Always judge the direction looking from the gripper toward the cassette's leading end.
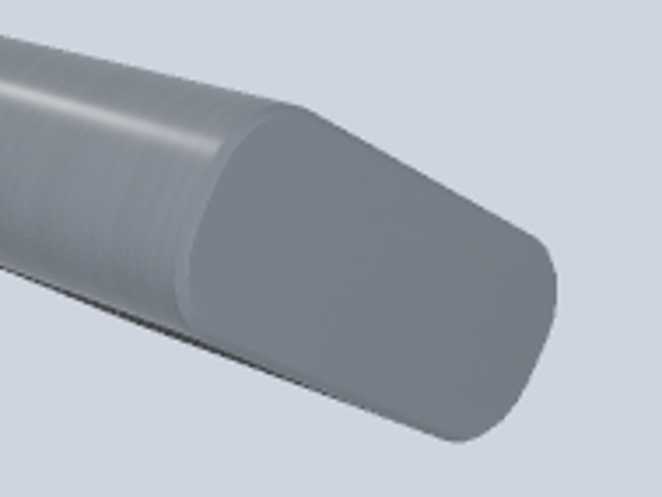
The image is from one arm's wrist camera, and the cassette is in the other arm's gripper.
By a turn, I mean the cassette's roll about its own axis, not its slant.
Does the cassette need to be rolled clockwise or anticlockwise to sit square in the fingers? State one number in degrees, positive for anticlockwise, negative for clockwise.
-13
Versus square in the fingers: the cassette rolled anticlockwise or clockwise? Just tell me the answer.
Anticlockwise
